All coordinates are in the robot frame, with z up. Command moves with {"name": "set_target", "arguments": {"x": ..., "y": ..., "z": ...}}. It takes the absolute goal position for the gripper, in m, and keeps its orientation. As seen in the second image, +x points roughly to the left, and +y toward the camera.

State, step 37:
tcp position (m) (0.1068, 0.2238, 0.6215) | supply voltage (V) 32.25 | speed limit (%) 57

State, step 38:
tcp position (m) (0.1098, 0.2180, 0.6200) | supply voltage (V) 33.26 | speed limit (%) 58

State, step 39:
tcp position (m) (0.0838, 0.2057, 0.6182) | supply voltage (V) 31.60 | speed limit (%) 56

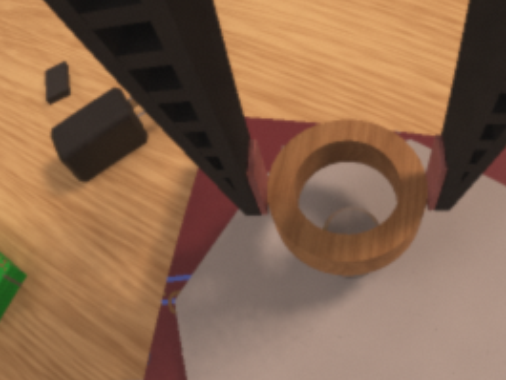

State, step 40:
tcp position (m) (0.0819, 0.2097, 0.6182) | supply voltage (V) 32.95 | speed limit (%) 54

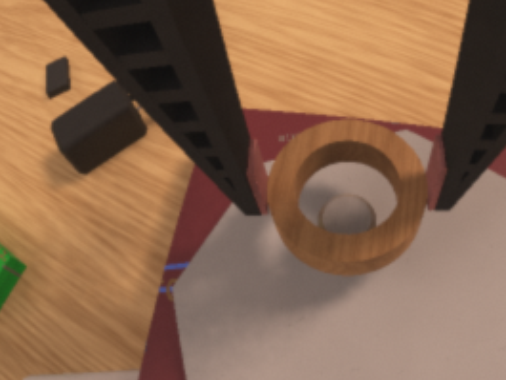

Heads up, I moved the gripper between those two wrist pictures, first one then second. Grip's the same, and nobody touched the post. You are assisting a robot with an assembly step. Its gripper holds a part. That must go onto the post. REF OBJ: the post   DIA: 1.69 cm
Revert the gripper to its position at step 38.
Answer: {"name": "set_target", "arguments": {"x": 0.1098, "y": 0.2180, "z": 0.6200}}

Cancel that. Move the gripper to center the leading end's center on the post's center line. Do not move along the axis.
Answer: {"name": "set_target", "arguments": {"x": 0.0815, "y": 0.2139, "z": 0.6182}}
